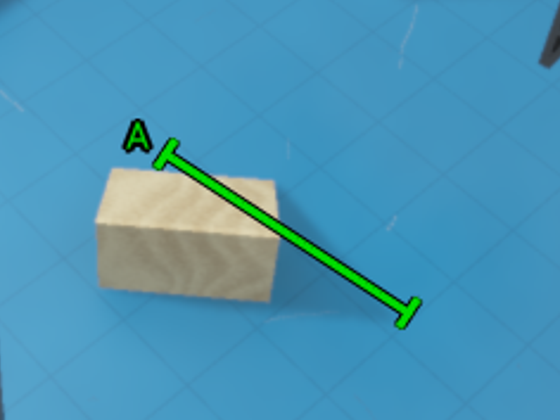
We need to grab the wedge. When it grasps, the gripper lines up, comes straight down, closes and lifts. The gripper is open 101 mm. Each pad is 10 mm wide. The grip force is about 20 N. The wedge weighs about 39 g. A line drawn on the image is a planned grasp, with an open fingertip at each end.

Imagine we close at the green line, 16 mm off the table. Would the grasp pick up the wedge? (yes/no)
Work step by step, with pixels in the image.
Open fingertips: (165, 154) and (408, 312)
Way in: clear.
The fingers overlap it by 14 mm from their tips.
They meet a corner or a slope.
That's too steep for friction to hold.
Answer: no
